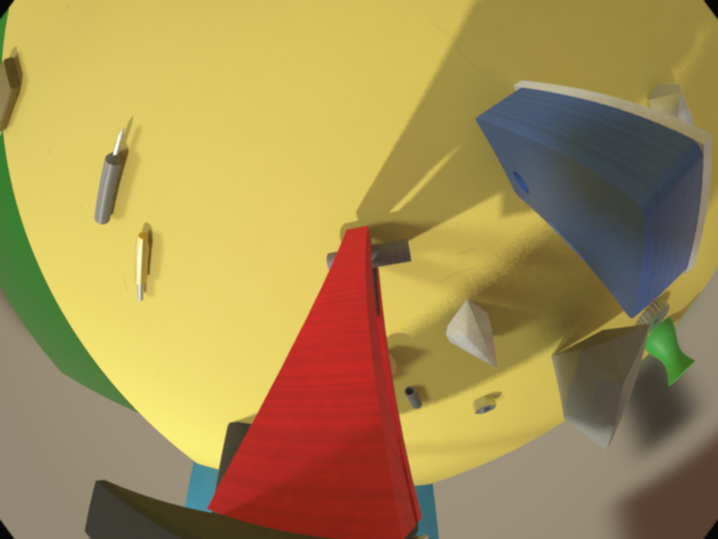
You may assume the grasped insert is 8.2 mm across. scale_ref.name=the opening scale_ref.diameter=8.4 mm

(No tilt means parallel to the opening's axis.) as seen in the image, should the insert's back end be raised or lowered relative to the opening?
it should be lowered.
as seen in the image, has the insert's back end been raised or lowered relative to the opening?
it's been raised.
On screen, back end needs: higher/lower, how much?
Lower, 24°
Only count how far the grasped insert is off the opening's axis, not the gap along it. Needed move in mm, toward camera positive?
3.4 mm
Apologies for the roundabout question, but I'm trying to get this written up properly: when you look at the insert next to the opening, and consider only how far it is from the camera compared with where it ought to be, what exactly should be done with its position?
Move it closer to the camera
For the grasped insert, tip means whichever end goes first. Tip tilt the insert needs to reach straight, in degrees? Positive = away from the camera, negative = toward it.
-14°
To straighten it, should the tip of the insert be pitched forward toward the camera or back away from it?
The tip should be pitched forward toward the camera.
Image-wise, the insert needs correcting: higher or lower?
Lower
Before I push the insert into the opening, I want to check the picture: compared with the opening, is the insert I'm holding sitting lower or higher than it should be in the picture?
higher
